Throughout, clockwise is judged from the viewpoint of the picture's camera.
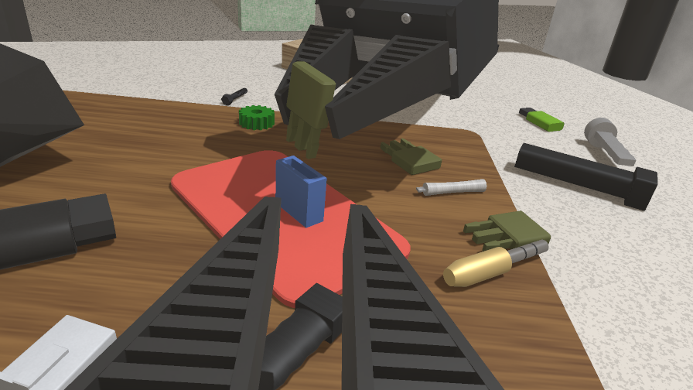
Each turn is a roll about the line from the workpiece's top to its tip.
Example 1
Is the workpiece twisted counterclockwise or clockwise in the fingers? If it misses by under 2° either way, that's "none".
clockwise
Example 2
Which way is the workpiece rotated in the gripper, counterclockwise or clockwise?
clockwise
